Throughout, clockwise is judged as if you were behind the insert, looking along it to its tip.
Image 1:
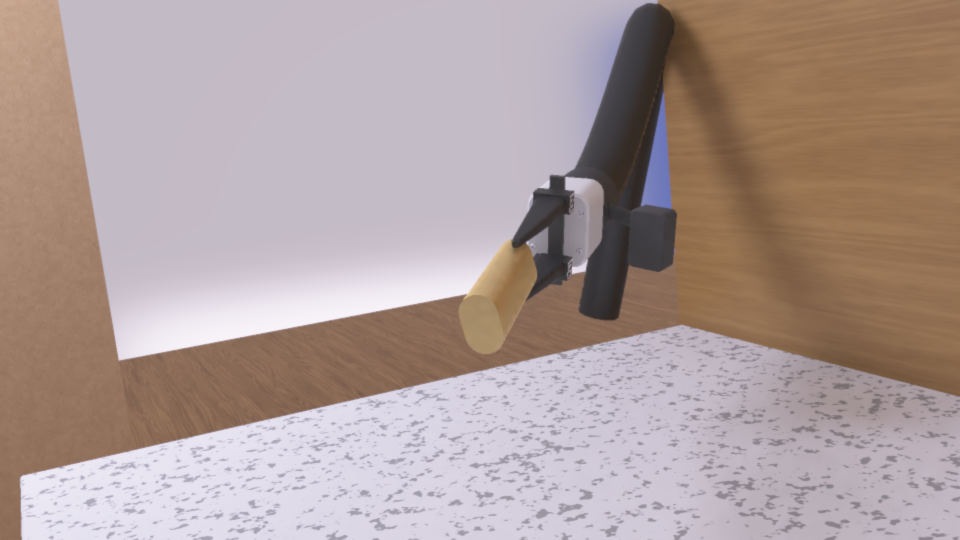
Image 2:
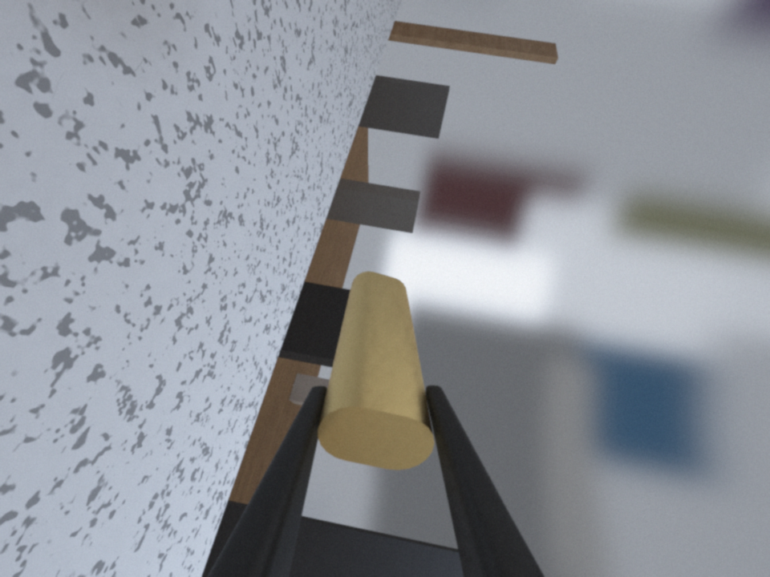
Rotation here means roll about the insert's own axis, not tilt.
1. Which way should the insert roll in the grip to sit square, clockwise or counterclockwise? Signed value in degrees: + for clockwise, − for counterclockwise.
-16
